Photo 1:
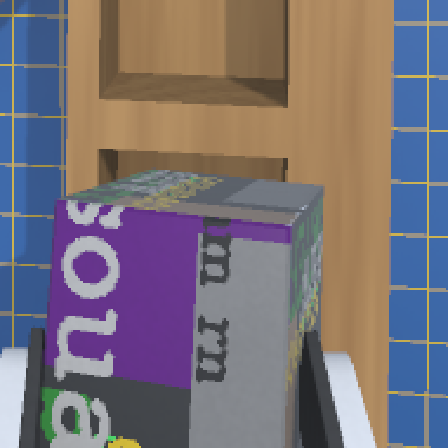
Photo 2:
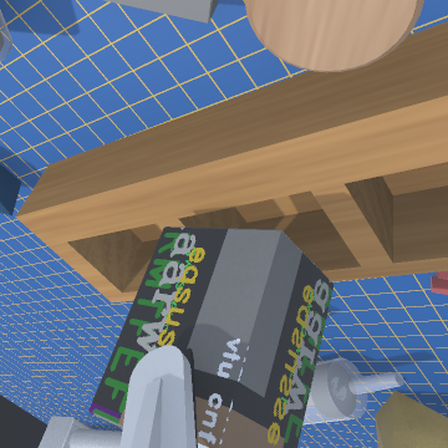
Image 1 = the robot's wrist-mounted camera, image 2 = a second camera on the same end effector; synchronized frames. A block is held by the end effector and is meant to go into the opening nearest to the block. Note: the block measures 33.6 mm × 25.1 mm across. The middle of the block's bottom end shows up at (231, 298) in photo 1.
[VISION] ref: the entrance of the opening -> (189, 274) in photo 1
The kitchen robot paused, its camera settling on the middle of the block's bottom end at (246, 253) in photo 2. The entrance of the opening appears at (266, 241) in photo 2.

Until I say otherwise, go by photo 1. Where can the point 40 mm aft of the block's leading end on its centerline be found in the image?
(168, 375)
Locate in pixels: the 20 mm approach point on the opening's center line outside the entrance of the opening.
(179, 335)
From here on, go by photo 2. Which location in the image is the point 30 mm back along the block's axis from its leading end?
(205, 380)
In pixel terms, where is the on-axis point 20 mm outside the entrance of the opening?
(252, 311)
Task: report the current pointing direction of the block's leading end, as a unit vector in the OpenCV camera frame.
[0.36, -0.81, 0.46]
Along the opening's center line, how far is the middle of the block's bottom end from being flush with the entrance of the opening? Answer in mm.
8 mm
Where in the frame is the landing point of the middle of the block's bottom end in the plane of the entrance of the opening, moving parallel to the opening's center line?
(252, 226)
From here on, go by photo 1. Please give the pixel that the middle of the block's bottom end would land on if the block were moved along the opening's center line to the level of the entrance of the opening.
(233, 274)
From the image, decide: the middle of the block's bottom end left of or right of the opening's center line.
right
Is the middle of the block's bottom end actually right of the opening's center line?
yes
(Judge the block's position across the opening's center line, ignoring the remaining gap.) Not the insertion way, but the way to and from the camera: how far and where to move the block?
1 mm farther from the camera
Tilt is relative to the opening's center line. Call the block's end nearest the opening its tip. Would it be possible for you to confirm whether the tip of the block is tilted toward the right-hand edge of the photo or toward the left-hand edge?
It is tilted toward the right-hand edge.
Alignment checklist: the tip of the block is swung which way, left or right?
right
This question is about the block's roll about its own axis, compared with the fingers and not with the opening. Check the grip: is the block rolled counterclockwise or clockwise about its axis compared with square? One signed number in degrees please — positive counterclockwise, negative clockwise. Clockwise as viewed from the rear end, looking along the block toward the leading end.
-3
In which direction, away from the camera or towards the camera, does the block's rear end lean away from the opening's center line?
towards
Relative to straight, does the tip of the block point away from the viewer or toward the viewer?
away
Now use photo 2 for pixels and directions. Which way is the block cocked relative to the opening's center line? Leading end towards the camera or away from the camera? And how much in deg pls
towards, 14 degrees
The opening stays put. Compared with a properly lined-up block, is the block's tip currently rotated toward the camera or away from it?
The tip is rotated 14° toward the camera.
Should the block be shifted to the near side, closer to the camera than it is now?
No
